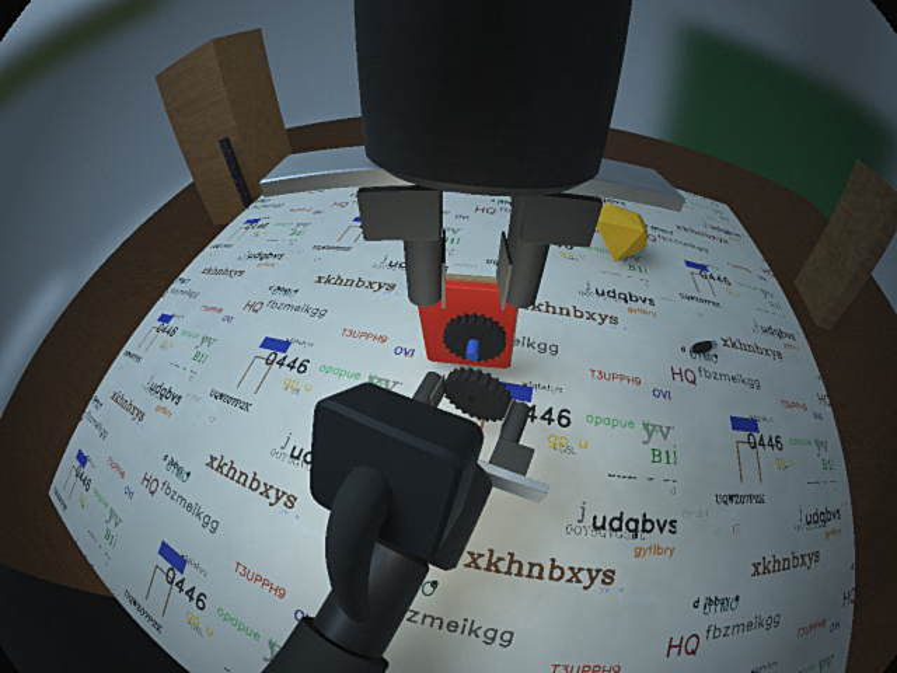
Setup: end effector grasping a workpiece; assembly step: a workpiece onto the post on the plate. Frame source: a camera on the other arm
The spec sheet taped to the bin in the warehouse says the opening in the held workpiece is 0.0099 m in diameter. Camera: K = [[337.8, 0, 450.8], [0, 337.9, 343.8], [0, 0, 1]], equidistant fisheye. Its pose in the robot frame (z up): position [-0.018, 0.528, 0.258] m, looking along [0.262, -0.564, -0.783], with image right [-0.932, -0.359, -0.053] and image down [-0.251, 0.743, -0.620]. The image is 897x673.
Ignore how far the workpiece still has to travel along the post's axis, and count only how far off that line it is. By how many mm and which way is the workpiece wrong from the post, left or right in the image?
9.2 mm right

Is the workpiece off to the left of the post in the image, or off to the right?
It's off to the right.

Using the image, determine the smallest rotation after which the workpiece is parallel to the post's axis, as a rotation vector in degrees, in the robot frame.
[-3, -1, 15]

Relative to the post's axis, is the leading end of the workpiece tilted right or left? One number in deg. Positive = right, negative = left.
15

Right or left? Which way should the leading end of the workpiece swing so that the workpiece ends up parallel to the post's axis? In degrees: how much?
15° left

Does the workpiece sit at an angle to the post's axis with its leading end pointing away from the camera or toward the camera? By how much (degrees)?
2° away

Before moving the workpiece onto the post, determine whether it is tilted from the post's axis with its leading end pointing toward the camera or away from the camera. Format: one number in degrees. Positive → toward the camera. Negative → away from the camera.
-2

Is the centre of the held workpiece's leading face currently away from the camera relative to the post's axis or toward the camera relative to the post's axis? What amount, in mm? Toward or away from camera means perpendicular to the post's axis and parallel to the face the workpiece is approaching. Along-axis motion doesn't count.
1.5 mm toward

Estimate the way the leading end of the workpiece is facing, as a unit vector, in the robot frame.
[-0.06, -1.00, -0.05]

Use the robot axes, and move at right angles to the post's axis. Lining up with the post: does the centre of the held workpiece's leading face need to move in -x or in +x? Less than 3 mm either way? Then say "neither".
+x
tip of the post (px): (471, 356)
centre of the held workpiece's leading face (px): (479, 390)
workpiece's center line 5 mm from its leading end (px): (477, 396)
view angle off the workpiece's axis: 59°
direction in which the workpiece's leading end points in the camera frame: [0.42, -0.69, 0.59]
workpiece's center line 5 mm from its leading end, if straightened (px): (479, 396)
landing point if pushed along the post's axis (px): (484, 357)
